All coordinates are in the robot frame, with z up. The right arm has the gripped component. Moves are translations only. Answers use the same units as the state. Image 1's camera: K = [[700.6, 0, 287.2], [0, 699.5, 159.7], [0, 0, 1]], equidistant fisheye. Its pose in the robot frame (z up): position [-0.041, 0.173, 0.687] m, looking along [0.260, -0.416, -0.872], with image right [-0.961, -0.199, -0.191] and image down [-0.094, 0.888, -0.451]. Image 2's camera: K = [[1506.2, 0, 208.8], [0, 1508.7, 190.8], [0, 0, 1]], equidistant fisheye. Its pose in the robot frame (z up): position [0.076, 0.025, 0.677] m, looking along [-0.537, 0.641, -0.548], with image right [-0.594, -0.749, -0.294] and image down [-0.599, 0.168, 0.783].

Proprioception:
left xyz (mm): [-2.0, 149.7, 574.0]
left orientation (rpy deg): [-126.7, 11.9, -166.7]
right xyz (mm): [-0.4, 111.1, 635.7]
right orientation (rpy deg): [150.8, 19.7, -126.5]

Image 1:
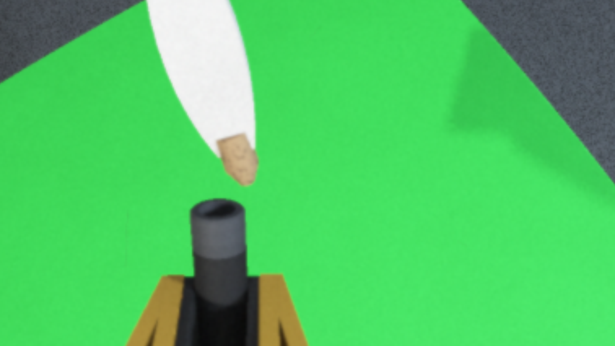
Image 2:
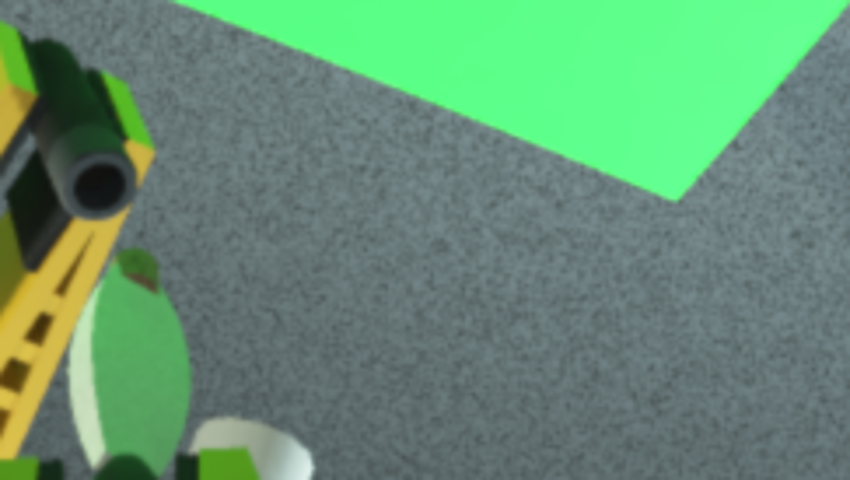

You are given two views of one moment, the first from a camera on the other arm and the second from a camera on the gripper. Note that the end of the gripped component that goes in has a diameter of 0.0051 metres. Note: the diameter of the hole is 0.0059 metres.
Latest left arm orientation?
[-126.7, 11.9, -166.7]
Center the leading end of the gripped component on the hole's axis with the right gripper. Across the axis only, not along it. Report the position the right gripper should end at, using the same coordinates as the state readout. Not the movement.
[5.4, 109.8, 634.5]
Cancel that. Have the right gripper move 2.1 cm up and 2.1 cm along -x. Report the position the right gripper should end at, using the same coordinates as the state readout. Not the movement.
[-21.4, 111.1, 656.7]
